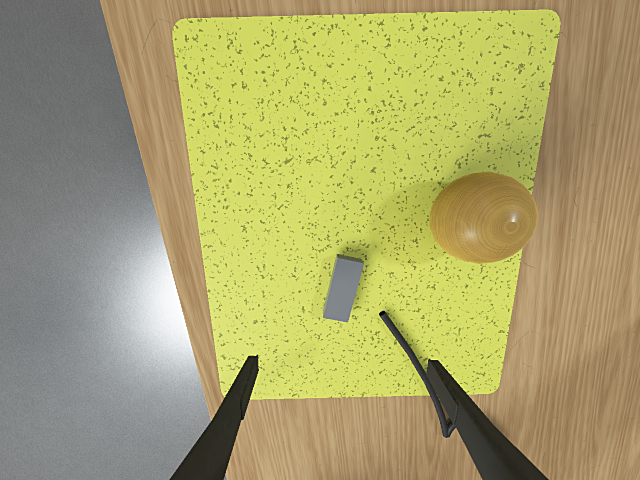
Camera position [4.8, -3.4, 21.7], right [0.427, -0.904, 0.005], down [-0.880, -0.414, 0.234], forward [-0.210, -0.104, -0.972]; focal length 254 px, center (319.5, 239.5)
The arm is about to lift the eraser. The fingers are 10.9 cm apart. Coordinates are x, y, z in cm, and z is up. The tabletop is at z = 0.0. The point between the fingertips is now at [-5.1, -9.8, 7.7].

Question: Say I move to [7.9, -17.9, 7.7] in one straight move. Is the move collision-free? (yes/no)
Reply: yes

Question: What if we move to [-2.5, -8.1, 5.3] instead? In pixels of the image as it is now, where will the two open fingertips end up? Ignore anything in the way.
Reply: [256, 301] and [410, 305]

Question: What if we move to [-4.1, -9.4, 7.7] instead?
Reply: [258, 347] and [429, 352]
